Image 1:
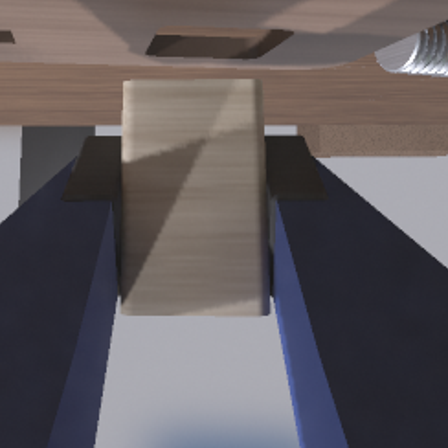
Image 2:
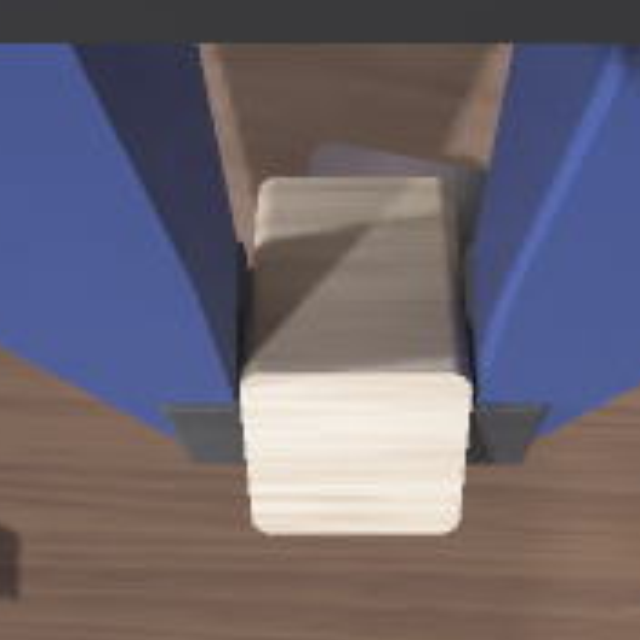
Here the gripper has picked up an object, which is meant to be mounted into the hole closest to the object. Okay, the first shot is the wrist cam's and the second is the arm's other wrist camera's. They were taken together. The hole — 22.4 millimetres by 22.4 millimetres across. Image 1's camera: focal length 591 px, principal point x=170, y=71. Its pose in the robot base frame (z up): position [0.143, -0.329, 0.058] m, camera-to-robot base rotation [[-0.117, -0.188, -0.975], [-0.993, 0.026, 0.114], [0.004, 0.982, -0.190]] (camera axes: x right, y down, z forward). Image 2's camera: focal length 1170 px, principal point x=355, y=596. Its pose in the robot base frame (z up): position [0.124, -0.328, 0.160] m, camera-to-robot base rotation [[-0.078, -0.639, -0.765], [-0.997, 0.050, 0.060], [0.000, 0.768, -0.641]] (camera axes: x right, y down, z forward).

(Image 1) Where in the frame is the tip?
x=192, y=90

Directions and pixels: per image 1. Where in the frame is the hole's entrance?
x=214, y=44

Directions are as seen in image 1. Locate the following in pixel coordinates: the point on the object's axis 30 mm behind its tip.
x=194, y=278

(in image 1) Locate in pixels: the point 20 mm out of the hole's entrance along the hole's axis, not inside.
x=216, y=160

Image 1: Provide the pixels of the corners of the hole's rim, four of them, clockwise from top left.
x=160, y=24, x=299, y=30, x=256, y=59, x=143, y=56

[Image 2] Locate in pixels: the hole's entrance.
x=387, y=239

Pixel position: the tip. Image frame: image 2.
x=355, y=261

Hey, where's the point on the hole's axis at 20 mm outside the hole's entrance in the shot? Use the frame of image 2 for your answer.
x=391, y=341

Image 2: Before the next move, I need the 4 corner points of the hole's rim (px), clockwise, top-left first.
x=313, y=138, x=502, y=174, x=452, y=327, x=283, y=299

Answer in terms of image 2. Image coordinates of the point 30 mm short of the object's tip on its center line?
x=355, y=436

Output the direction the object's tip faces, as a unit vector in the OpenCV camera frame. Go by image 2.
[0.00, -0.77, 0.64]

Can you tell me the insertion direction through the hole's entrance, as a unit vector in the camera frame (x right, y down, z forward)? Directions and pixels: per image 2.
[0.00, -0.77, 0.64]

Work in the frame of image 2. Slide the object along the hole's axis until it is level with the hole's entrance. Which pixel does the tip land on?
x=355, y=220

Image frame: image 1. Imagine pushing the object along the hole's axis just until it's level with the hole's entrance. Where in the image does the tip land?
x=192, y=40

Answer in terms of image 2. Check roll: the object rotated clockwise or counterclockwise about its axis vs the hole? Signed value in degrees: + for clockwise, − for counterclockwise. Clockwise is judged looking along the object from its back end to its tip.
-12

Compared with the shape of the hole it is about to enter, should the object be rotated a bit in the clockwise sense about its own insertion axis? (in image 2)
Yes

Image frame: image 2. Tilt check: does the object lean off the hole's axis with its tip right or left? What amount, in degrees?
0°

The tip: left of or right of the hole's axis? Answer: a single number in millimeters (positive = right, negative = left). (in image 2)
-3.9

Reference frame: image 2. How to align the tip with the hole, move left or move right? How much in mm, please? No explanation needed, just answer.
Right, 3.9 mm

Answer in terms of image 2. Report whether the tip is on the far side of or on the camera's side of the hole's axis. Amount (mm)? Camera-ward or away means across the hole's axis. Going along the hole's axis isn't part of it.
Camera's side, 2.8 mm

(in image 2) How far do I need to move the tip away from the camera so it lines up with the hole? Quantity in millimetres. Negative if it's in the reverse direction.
2.8

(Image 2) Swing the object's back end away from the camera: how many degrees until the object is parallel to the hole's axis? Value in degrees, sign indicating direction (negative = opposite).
0

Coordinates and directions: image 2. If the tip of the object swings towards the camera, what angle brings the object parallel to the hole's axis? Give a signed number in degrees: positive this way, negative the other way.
0
